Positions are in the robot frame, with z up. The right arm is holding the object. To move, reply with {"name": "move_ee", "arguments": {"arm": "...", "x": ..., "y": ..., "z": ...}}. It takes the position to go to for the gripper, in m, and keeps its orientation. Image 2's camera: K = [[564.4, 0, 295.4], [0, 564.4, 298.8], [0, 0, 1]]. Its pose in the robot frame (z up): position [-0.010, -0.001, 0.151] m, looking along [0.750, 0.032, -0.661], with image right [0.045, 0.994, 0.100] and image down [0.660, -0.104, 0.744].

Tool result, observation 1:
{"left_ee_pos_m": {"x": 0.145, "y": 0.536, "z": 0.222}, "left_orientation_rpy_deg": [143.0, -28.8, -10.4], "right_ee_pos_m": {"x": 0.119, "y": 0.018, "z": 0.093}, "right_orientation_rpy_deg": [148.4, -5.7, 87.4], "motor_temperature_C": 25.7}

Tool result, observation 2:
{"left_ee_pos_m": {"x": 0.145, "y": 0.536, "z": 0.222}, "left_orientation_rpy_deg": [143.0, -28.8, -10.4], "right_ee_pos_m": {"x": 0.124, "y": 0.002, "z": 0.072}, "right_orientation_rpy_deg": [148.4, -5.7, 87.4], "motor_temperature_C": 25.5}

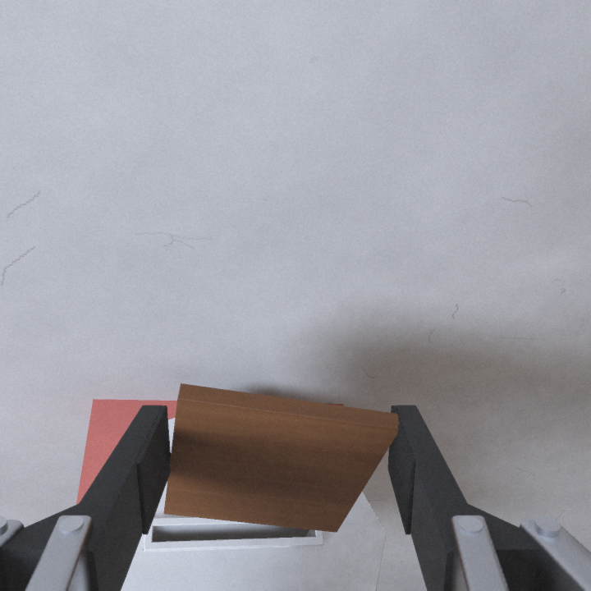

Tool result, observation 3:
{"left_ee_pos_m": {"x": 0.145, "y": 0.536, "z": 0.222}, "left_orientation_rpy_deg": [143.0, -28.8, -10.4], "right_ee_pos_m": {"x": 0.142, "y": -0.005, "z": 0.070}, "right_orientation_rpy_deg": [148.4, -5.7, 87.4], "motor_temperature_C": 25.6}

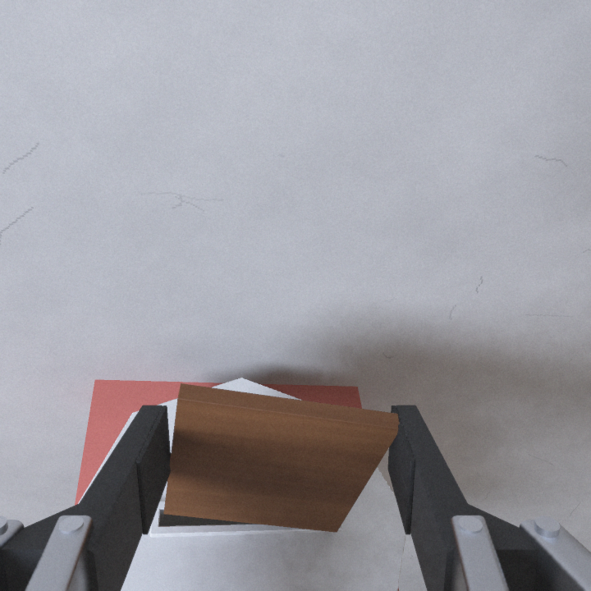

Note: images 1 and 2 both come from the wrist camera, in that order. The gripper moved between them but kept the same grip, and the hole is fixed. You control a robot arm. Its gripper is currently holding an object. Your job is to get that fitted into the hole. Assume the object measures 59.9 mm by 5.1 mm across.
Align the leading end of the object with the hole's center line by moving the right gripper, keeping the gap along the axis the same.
{"name": "move_ee", "arguments": {"arm": "right", "x": 0.142, "y": -0.006, "z": 0.069}}
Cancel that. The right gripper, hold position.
{"name": "move_ee", "arguments": {"arm": "right", "x": 0.142, "y": -0.005, "z": 0.070}}
